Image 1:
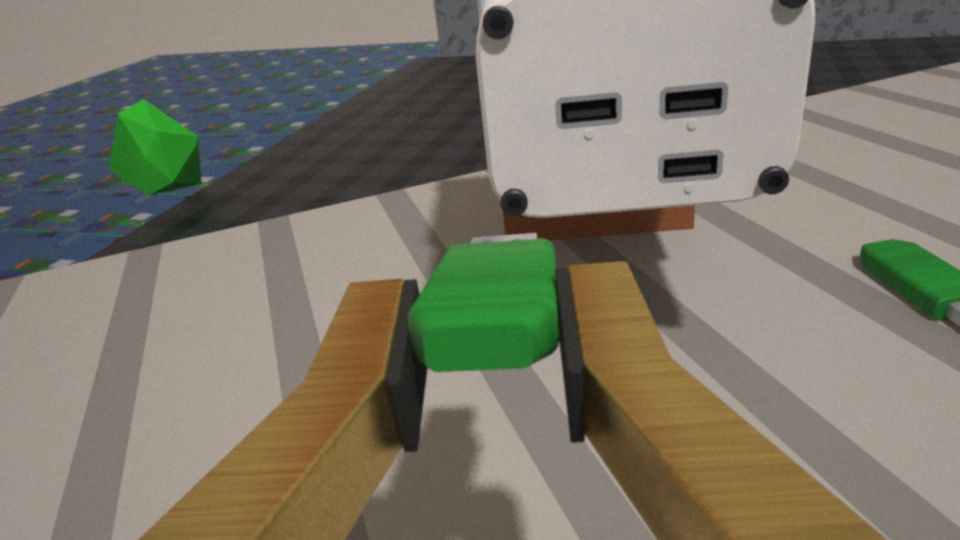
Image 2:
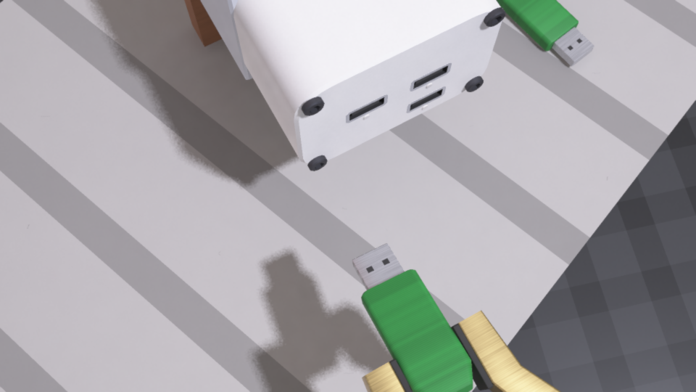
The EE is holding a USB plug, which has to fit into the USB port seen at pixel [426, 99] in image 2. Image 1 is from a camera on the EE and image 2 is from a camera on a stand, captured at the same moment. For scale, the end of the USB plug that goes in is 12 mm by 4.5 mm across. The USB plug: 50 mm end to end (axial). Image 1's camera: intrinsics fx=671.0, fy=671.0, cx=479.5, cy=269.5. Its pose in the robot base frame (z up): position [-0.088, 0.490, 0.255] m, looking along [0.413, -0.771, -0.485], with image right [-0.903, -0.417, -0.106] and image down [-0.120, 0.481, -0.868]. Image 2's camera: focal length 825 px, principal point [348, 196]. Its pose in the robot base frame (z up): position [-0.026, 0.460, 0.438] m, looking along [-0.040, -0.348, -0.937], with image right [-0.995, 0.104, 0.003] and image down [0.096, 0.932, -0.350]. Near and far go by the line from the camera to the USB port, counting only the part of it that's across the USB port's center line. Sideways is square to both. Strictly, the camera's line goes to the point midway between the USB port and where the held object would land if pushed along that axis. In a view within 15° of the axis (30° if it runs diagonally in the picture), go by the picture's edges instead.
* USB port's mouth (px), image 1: [690, 166]
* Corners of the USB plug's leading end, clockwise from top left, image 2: [351, 259], [387, 242], [388, 249], [353, 266]
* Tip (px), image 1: [505, 246]
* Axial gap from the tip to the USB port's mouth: 38 mm
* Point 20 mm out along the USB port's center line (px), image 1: [713, 201]
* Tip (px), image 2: [370, 254]
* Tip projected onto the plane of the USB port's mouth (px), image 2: [311, 154]
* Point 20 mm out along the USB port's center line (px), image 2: [458, 148]
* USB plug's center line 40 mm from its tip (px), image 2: [434, 365]
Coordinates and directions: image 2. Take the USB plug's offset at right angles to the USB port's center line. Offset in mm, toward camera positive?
13 mm
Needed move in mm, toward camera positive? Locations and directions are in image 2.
-13 mm
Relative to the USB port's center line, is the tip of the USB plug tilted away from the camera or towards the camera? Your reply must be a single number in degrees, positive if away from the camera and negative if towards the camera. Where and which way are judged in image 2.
14.5
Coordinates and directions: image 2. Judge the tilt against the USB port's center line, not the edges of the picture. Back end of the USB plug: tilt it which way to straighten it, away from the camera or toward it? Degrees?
Away from the camera, 14.5°
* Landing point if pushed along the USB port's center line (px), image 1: [505, 172]
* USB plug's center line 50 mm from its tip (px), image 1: [477, 348]
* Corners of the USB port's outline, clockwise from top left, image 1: [663, 159], [718, 154], [716, 173], [662, 178]
